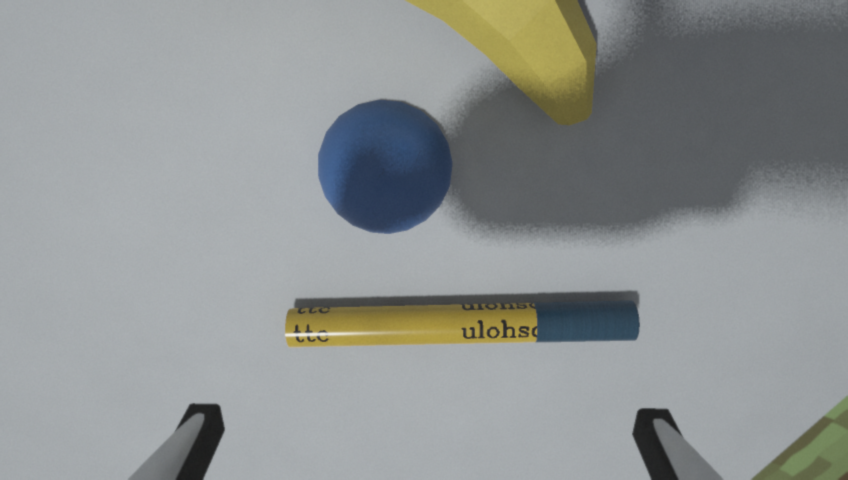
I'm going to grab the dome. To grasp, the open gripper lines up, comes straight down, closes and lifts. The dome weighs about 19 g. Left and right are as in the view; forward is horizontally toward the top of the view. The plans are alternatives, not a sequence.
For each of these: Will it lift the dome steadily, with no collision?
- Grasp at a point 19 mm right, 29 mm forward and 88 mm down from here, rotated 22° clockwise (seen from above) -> No.
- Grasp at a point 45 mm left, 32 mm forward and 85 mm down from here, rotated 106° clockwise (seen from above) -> No.
